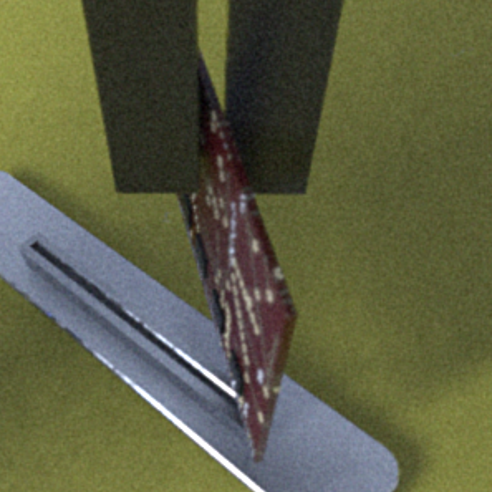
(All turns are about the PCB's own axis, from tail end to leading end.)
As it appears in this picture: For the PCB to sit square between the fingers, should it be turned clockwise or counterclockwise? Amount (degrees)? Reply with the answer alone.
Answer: 14° clockwise
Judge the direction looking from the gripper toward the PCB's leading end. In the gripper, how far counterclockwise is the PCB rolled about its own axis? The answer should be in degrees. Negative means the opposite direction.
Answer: 14
